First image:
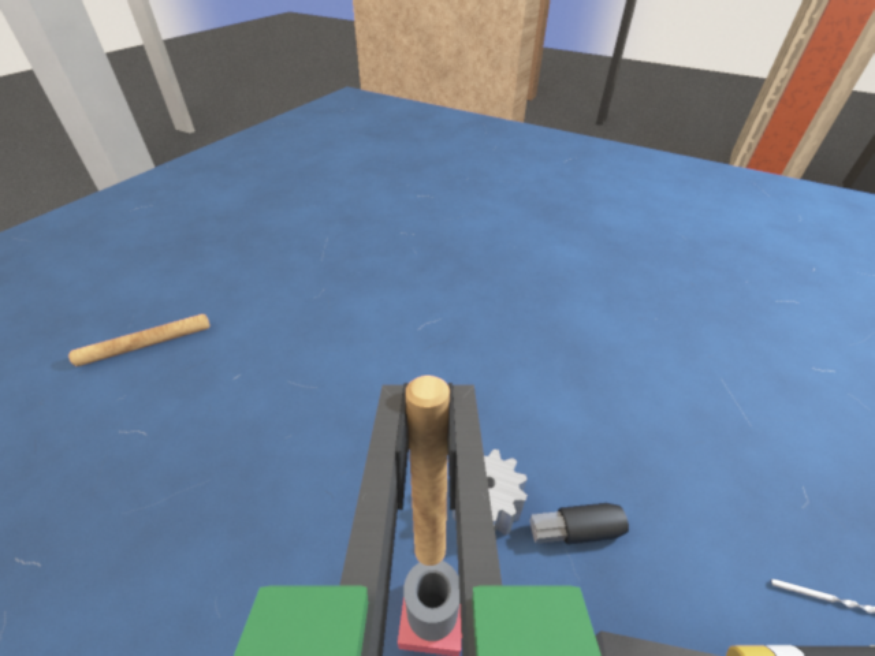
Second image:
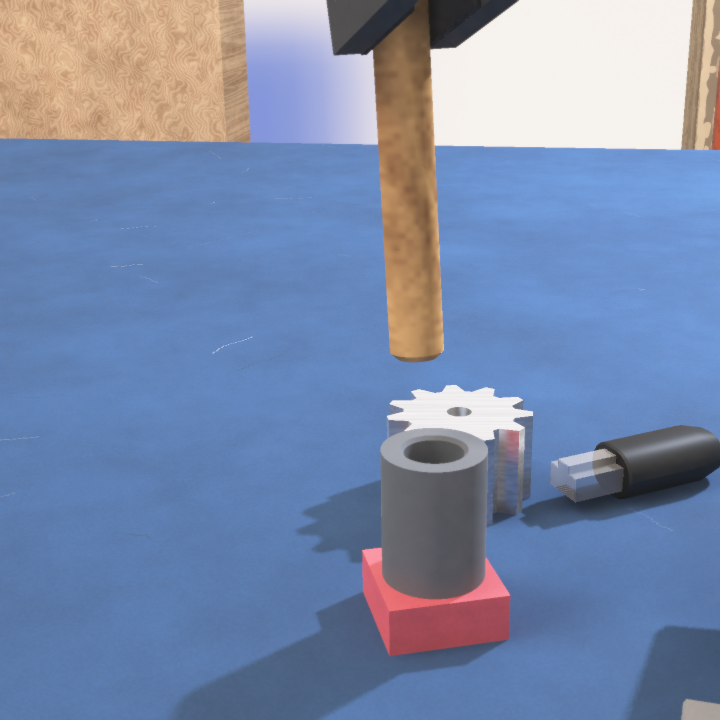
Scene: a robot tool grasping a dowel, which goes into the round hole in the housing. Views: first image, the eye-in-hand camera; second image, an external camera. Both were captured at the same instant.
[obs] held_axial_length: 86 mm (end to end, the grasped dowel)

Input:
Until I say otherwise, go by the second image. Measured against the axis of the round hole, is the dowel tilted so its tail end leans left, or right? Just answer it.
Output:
Left
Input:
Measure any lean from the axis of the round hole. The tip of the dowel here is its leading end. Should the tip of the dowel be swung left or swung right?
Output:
It should be swung left.
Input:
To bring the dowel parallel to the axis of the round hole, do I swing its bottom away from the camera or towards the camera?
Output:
Away
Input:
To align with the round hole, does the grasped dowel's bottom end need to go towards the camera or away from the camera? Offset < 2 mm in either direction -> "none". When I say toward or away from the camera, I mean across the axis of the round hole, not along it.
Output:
Towards
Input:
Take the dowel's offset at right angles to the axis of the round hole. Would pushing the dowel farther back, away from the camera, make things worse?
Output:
Yes
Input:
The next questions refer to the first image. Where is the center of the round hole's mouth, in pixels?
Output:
(432, 589)
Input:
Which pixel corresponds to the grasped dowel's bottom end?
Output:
(430, 552)
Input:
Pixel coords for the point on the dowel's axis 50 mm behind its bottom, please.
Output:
(428, 471)
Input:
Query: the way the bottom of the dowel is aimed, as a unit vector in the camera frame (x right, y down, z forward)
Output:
[0.00, 0.80, 0.61]
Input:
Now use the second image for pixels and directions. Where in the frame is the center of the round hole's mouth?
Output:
(434, 449)
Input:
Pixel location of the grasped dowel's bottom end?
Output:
(417, 357)
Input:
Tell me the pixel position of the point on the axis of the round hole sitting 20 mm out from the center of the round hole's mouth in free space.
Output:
(434, 359)
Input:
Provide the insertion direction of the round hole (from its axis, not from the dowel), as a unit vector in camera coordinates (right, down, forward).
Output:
[0.02, 0.94, 0.35]
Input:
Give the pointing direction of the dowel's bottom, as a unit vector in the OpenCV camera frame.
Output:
[0.06, 0.97, 0.25]
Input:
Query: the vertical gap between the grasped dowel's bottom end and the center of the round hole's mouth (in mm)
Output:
18 mm
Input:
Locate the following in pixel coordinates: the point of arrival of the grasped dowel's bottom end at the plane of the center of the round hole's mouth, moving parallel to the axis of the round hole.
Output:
(417, 436)
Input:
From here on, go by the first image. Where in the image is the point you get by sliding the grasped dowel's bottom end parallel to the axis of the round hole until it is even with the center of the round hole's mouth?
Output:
(430, 569)
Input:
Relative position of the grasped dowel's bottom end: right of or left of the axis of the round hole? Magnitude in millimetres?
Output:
Left, 1 mm
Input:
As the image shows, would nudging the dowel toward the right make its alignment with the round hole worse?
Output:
No
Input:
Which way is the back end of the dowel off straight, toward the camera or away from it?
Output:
Away from the camera, by 7°.
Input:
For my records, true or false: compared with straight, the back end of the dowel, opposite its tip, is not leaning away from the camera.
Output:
False
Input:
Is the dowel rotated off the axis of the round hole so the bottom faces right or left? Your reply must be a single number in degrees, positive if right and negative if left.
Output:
1
